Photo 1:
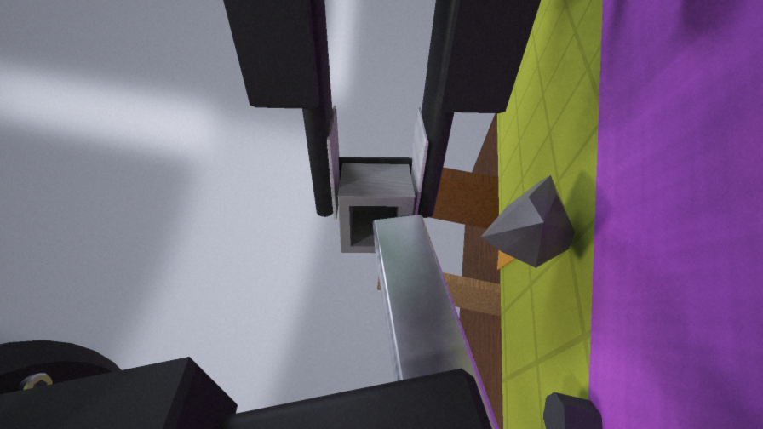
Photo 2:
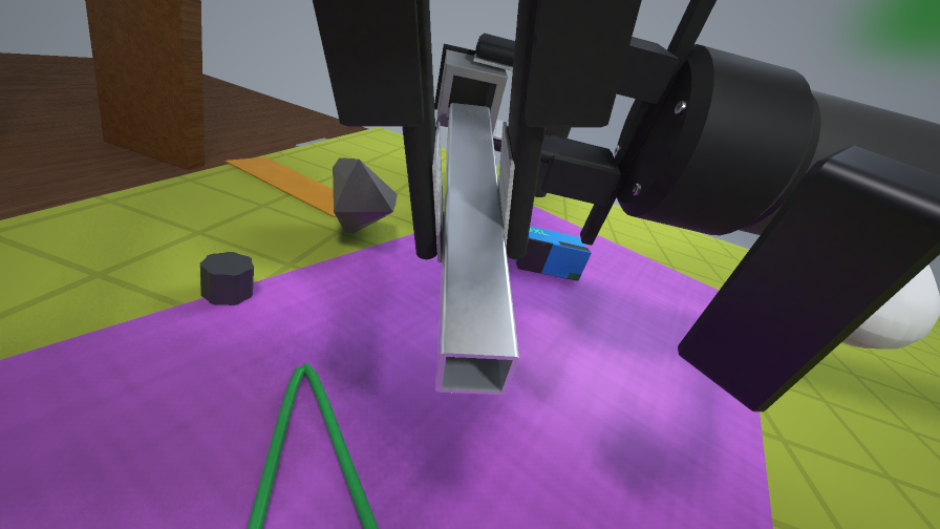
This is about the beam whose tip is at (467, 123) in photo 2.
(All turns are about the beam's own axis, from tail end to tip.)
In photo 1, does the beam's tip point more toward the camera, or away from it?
away
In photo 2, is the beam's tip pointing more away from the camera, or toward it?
away
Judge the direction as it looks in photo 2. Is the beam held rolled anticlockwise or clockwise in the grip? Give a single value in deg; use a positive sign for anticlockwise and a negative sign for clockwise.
-6
